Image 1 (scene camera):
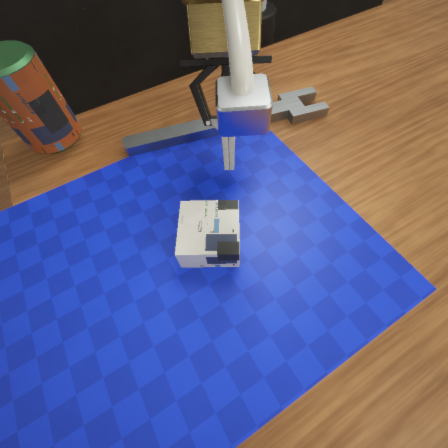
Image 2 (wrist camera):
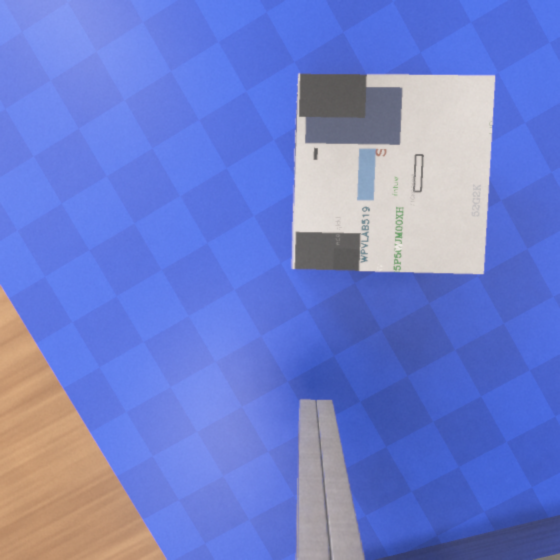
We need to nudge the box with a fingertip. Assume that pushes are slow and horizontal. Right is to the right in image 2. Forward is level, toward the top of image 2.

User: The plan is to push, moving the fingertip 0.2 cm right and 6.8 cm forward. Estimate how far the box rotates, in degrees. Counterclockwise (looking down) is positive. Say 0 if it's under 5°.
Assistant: -19
